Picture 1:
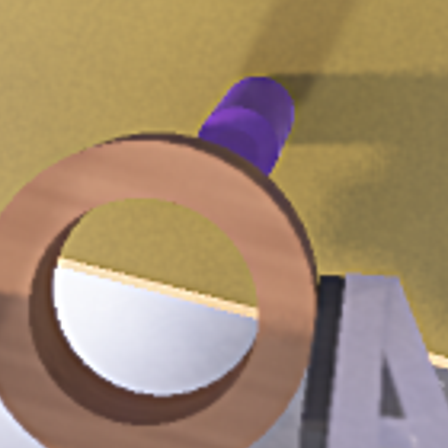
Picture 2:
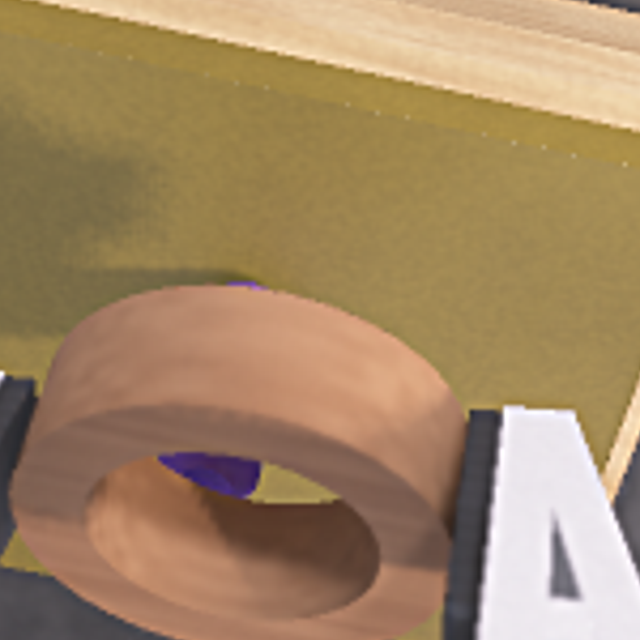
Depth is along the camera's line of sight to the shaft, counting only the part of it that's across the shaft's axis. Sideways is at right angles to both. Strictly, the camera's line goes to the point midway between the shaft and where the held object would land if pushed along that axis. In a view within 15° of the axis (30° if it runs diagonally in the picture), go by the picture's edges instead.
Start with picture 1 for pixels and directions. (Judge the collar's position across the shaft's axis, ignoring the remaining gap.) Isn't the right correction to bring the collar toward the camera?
Yes
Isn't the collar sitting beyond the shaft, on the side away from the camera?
Yes
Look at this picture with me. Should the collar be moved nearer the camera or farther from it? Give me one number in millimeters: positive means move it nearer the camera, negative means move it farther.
+12 mm
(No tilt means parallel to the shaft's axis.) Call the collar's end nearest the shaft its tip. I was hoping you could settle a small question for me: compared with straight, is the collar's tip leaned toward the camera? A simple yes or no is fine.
No
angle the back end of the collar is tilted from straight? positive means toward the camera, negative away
+8°
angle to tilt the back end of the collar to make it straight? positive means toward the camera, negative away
-8°
